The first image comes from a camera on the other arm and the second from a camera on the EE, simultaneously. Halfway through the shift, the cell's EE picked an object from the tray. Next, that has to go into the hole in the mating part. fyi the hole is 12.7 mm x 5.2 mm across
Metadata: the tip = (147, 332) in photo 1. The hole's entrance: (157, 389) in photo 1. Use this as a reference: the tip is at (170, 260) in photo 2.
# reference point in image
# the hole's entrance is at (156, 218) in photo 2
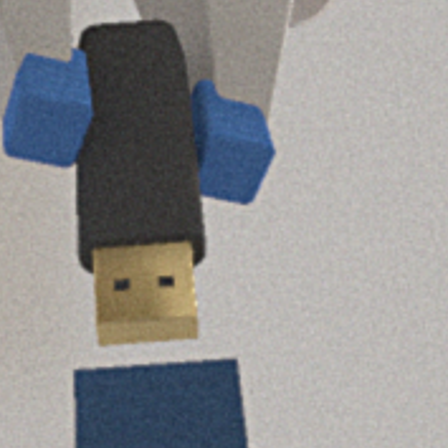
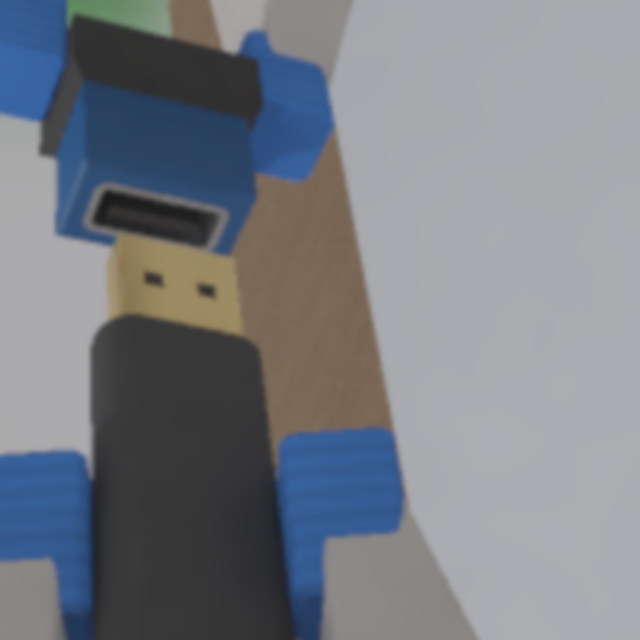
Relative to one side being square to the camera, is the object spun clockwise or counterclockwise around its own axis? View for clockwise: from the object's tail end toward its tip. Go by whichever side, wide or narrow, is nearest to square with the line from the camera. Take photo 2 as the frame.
clockwise
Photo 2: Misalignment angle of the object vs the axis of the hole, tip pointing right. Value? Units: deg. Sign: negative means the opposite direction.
0
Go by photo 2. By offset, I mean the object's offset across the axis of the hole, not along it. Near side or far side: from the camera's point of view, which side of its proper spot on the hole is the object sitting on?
Near side
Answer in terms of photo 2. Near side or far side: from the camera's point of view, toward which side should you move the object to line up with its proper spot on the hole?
Far side
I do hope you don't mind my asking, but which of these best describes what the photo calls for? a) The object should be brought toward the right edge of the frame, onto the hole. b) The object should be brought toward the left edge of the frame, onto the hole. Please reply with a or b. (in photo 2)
b
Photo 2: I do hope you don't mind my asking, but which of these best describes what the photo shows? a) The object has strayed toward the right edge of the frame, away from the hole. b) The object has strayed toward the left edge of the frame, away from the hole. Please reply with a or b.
a
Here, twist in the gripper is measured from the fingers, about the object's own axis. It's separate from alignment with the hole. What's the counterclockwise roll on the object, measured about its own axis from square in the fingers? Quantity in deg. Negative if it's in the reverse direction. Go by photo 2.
-22
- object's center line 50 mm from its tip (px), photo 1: (129, 58)
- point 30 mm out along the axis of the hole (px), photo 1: (144, 201)
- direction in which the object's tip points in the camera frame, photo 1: [0.07, 0.77, -0.63]
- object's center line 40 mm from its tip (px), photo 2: (193, 606)
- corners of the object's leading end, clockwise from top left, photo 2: (118, 230), (235, 256), (219, 288), (104, 263)
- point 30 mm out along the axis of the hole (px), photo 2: (169, 447)
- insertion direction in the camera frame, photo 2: [-0.07, -0.68, 0.73]
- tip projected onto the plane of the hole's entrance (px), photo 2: (166, 210)
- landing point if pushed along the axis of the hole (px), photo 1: (151, 382)
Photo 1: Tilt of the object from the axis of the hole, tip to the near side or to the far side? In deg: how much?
0°
